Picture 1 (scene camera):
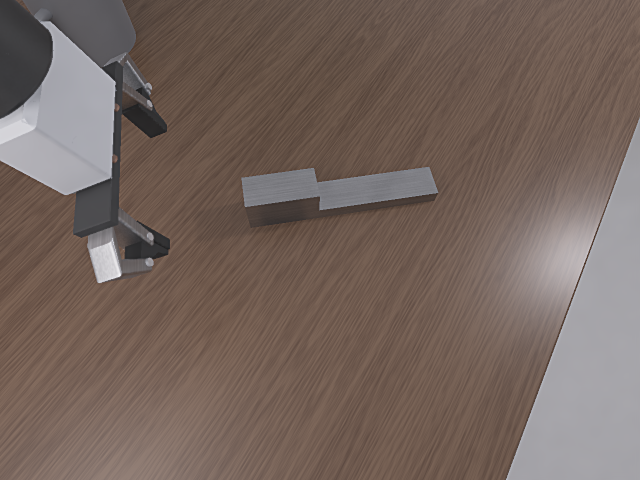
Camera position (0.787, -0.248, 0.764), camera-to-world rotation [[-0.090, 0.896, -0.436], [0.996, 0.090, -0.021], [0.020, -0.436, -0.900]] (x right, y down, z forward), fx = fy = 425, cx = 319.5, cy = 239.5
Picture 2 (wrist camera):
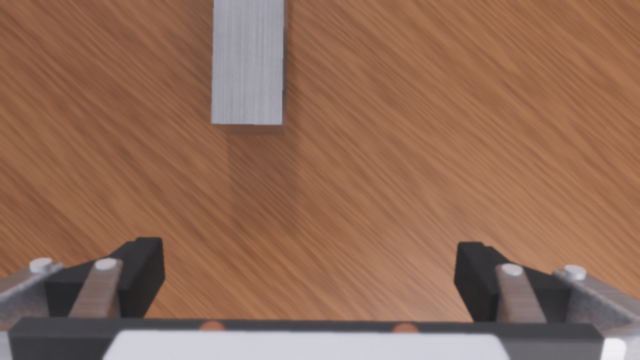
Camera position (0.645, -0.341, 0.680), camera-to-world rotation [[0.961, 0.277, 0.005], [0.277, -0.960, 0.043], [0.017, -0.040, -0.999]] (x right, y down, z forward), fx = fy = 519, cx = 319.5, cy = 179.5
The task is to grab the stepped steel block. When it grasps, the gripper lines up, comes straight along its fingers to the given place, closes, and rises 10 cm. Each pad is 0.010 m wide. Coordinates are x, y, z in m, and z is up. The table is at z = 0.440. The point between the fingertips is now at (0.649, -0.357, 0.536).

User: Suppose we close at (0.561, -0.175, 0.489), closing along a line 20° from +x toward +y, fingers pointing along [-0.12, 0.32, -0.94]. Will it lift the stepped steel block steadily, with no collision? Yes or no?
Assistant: No
